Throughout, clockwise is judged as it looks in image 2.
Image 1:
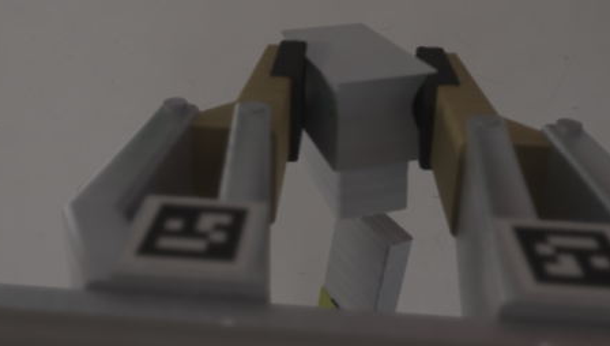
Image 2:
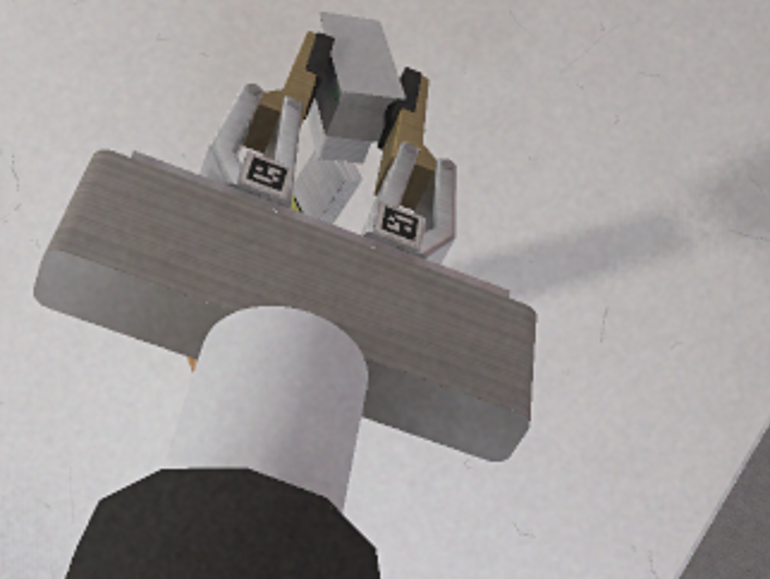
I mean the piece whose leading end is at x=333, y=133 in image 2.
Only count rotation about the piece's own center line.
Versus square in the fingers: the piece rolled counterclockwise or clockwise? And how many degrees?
counterclockwise, 19 degrees
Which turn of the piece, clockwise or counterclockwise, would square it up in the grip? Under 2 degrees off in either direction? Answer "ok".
clockwise
